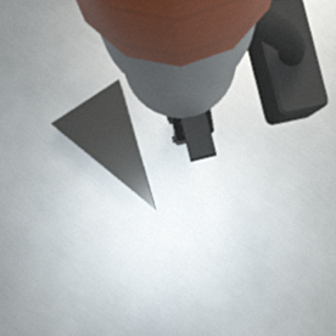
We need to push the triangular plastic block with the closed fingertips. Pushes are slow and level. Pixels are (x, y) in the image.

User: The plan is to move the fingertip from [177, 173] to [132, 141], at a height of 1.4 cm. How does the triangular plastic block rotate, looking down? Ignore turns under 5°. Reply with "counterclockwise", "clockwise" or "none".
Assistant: none
